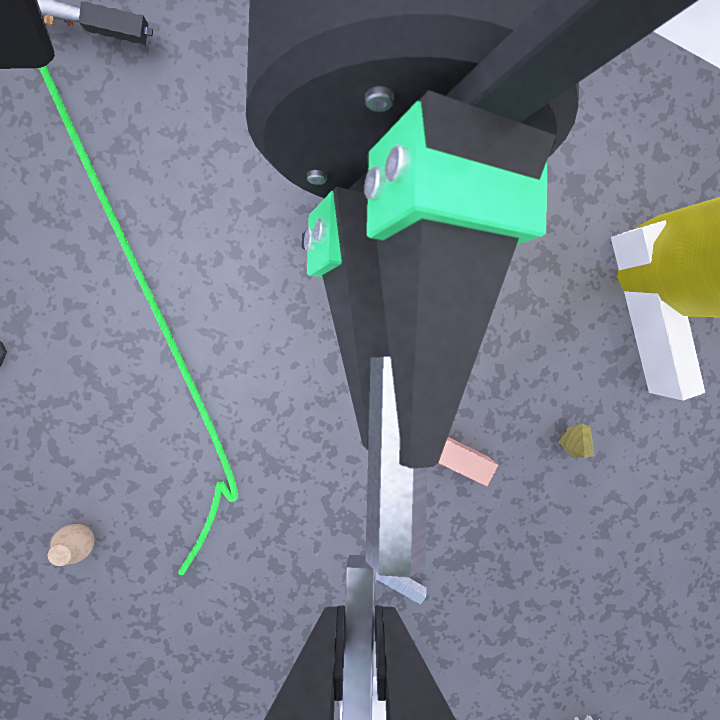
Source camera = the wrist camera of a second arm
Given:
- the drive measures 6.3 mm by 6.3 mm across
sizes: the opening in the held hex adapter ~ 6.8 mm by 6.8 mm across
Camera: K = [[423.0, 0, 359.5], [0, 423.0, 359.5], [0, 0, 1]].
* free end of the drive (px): (361, 561)
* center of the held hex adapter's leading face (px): (395, 564)
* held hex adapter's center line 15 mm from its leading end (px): (396, 496)
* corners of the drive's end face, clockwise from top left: (349, 554), (376, 556), (375, 569), (346, 567)
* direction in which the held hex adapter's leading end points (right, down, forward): [-0.03, 1.00, -0.02]
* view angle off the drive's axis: 66°
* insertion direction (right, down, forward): [-0.03, 1.00, -0.02]
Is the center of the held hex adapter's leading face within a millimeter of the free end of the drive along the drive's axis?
yes
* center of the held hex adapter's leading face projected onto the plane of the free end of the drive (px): (395, 565)
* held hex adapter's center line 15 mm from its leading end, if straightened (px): (396, 496)
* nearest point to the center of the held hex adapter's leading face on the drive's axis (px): (361, 561)
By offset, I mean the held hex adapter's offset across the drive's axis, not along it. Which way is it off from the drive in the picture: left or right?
Right
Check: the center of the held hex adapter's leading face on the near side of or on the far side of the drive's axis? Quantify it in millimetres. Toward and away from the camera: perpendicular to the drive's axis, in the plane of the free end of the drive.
1 mm to the near side
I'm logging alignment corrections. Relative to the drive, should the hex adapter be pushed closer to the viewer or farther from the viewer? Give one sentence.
It should be pushed farther from the viewer.
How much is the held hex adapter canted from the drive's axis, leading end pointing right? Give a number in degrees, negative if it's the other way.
0
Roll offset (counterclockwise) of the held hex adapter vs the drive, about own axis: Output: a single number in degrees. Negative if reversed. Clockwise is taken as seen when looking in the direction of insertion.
-31
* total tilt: 0°
